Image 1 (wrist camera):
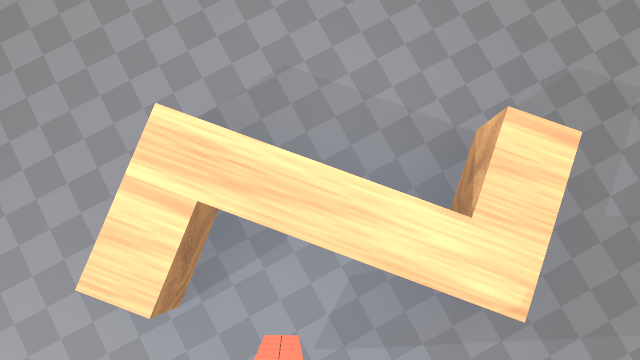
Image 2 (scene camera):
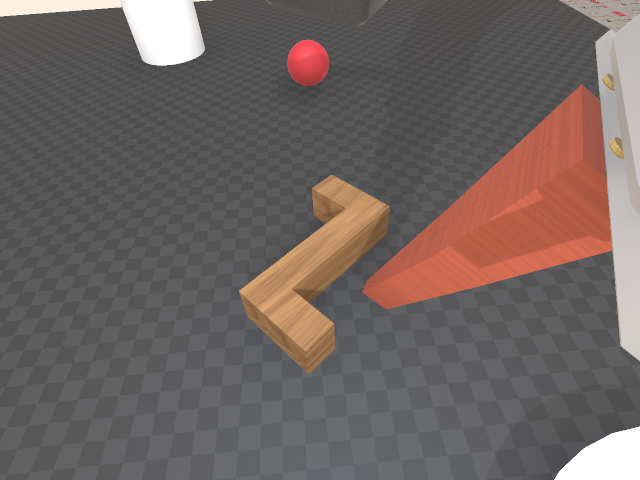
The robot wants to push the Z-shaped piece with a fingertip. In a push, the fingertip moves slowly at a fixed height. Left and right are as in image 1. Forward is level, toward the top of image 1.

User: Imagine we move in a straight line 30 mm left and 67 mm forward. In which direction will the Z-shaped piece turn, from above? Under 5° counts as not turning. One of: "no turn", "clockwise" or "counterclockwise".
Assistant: clockwise

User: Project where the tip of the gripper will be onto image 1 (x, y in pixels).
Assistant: [173, 92]

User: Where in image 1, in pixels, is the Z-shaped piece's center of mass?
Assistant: [332, 212]

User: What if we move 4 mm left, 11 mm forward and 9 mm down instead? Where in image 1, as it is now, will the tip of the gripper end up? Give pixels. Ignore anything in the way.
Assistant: [269, 305]

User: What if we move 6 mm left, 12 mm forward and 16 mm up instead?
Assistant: [251, 313]
